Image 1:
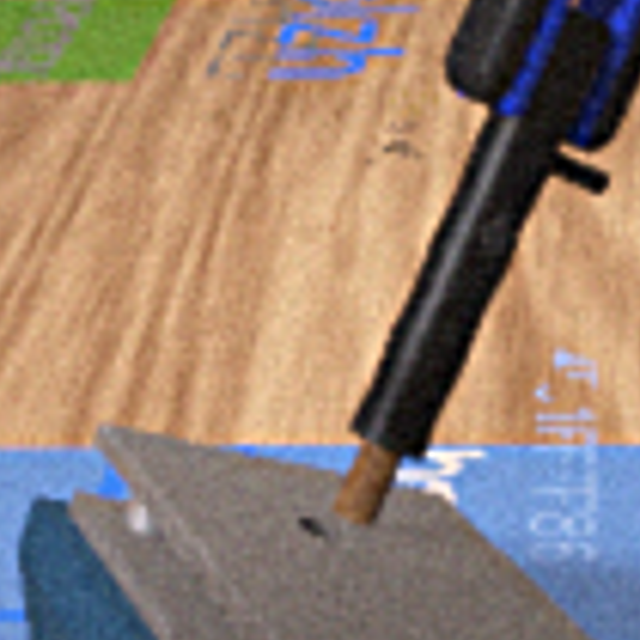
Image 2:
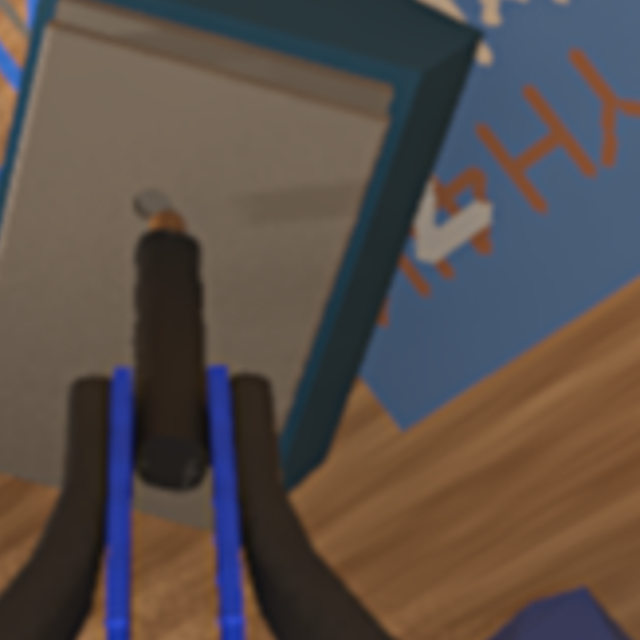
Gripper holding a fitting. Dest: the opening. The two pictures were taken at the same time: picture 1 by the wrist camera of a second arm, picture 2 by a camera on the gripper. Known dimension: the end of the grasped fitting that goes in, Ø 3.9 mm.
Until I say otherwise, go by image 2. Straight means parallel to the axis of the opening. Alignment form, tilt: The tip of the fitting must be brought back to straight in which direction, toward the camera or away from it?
The tip must be brought back 7° toward the camera.
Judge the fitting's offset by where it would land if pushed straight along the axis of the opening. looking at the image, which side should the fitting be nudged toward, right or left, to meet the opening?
left
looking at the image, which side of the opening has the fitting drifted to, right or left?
right
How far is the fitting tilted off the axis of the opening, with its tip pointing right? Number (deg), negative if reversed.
-7
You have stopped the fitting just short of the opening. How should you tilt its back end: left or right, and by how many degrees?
Left, 7°
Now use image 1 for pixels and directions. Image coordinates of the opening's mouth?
(320, 529)
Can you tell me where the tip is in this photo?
(352, 518)
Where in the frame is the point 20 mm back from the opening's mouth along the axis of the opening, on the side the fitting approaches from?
(402, 315)
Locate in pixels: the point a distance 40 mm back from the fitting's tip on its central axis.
(543, 86)
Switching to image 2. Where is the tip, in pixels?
(167, 225)
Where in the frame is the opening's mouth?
(152, 206)
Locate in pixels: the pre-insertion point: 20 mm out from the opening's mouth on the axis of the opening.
(122, 306)
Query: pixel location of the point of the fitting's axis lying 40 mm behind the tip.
(171, 423)
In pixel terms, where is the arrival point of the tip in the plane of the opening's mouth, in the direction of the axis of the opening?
(169, 217)
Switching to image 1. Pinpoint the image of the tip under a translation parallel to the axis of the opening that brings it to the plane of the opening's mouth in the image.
(345, 537)
